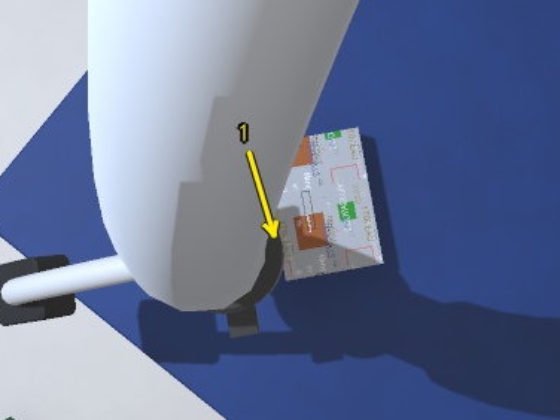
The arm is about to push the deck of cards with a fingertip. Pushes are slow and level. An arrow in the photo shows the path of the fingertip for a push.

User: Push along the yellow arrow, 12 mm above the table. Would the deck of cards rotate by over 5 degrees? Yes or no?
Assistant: No
